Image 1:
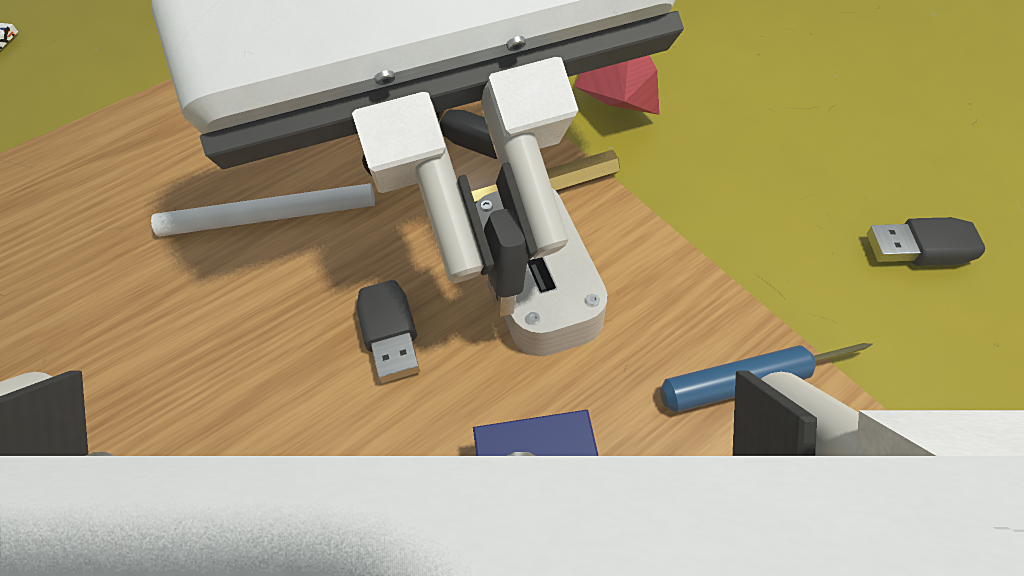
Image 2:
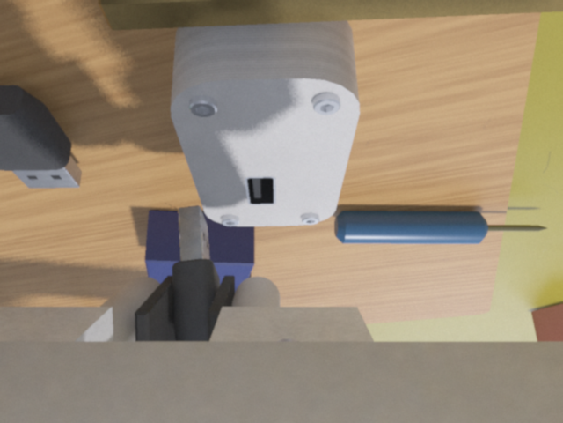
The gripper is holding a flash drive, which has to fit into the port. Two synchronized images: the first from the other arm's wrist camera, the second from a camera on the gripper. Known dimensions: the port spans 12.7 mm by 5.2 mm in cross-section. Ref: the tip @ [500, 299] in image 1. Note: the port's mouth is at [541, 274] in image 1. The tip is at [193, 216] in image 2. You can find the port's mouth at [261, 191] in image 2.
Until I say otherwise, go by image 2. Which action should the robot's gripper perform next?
Tilt the flash drive's back end 6° left, pivoting on its tip. Shift the flash drive 0.0141 m right and 0.0076 m closer to the camera. Then slide it straight in.
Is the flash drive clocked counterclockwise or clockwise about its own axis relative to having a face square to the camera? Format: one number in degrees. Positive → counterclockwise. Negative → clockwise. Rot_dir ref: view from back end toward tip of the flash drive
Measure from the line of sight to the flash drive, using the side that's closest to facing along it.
7
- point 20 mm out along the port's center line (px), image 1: [541, 233]
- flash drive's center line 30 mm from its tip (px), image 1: [506, 232]
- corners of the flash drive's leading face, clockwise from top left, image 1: [487, 284], [501, 281], [514, 313], [499, 317]
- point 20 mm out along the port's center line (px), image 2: [261, 286]
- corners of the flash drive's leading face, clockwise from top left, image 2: [177, 207], [199, 204], [207, 225], [187, 228]
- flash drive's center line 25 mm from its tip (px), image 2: [200, 334]
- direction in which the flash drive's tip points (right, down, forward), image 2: [-0.12, -0.92, 0.38]
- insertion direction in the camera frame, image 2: [-0.02, -0.92, 0.39]
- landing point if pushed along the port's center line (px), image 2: [193, 204]
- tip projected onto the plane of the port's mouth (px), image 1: [501, 304]
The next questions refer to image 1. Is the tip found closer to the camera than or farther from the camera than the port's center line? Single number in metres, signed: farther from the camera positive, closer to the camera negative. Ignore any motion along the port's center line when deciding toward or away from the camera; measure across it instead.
-0.0101
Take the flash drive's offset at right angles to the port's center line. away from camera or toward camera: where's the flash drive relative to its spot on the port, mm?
toward camera, 10.1 mm
